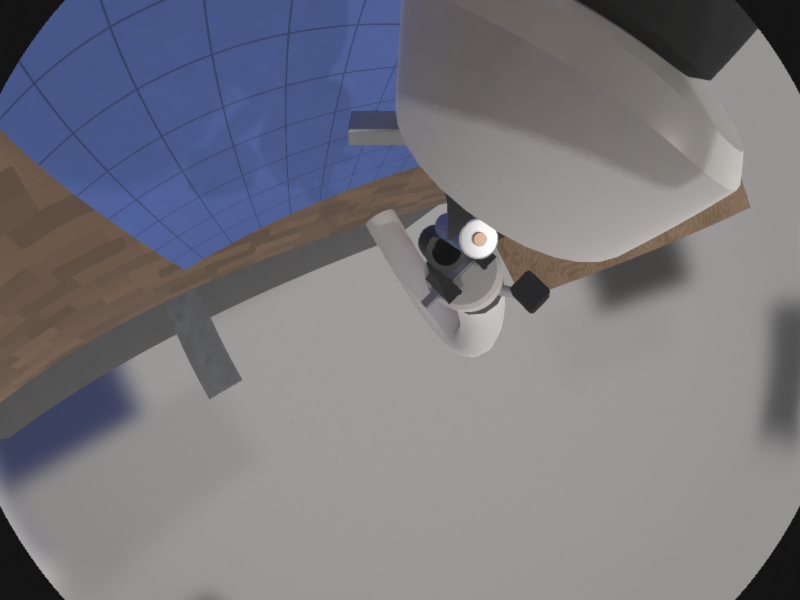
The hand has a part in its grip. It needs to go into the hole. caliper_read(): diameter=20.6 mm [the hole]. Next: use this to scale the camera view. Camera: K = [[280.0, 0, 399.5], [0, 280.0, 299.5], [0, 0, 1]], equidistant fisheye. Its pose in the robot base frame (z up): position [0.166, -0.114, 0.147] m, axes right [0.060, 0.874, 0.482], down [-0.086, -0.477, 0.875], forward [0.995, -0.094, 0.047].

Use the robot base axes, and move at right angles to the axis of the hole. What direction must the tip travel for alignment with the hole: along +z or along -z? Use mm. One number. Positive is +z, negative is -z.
+14.0
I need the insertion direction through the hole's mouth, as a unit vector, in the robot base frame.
[0.94, 0.00, -0.35]
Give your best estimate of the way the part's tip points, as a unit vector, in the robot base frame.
[0.96, 0.04, -0.27]
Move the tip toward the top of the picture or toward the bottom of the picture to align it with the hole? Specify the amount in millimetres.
Down, 17.1 mm
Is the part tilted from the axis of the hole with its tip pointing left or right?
Right
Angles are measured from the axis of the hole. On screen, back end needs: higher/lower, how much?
Lower, 3°
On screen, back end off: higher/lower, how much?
Higher, 3°
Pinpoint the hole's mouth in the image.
[446, 251]
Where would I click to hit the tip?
[448, 226]
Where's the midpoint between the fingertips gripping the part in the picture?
[469, 237]
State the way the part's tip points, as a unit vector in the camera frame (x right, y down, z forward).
[-0.04, -0.33, 0.94]
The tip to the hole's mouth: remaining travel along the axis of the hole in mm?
0.8 mm
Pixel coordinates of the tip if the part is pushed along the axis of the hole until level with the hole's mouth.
[448, 226]
